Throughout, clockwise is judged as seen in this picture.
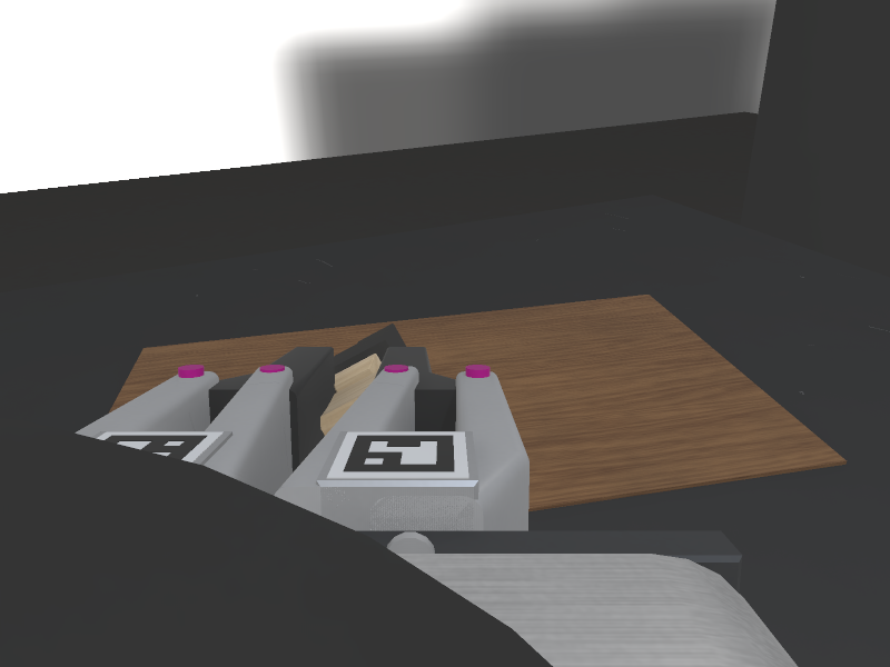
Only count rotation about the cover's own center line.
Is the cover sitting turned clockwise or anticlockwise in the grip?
anticlockwise
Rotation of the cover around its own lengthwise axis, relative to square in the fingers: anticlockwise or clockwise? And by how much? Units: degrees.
anticlockwise, 28 degrees
